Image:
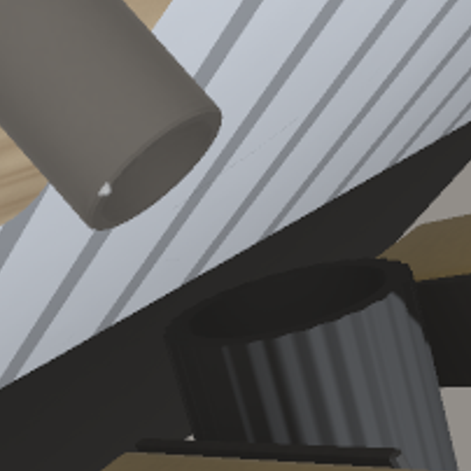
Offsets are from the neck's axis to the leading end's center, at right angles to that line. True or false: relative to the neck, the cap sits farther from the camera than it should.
False
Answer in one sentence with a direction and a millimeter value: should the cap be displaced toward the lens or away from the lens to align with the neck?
It should be displaced 6.1 mm away from the lens.
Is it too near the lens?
Yes
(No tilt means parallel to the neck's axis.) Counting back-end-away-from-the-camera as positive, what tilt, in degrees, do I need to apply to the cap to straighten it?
-24 degrees
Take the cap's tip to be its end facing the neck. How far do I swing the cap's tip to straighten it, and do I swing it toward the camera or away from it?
24°, away from the camera
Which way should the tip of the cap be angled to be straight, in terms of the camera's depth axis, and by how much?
Away from the camera, 24°
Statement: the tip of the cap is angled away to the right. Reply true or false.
true
